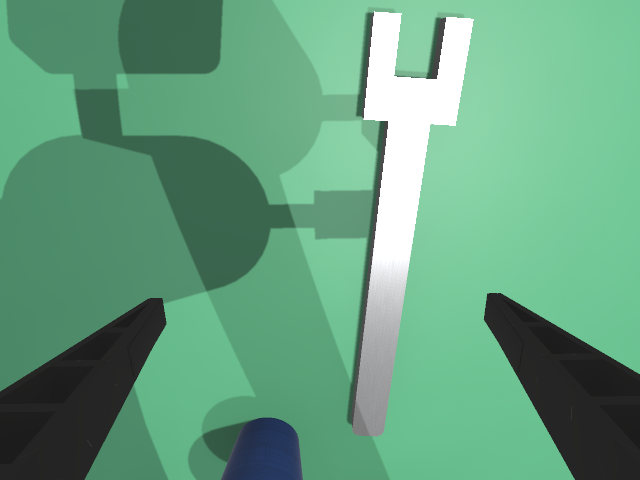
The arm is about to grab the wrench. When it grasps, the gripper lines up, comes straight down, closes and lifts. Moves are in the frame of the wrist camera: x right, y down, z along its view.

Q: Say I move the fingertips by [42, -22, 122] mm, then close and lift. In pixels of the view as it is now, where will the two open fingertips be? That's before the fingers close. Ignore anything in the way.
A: [305, 241] and [479, 239]

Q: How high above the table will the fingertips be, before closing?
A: 4 mm

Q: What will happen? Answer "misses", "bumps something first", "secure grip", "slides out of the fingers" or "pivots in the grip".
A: secure grip

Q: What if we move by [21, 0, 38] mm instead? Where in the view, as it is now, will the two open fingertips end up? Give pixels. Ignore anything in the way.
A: [248, 296] and [503, 292]

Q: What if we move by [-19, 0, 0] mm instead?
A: [107, 311] and [427, 306]

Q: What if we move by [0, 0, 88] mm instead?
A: [223, 284] and [422, 281]

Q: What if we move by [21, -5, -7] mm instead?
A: [223, 298] and [560, 293]
